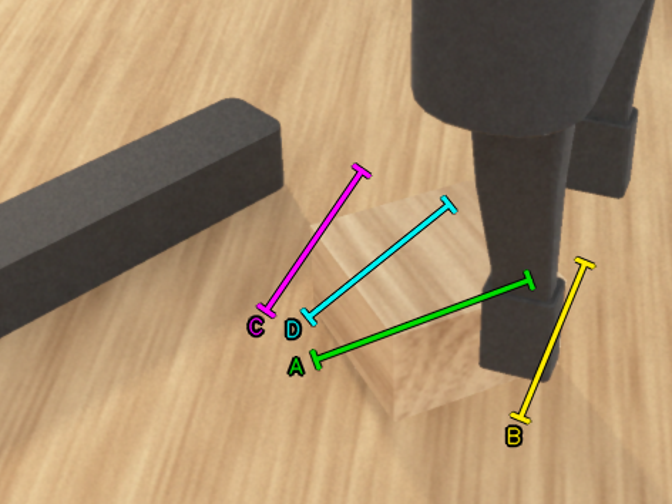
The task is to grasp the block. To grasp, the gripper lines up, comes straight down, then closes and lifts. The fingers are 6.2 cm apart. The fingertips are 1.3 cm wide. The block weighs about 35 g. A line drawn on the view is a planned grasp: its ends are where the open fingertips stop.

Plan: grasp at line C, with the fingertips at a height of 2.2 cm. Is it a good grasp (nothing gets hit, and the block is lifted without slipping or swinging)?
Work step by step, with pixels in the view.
Open fingertips: (266, 310) and (361, 170)
Way in: clear.
The fingers overlap it by 0.5 cm from their tips.
They meet a corner or a slope.
That's too steep for friction to hold.
Answer: No.
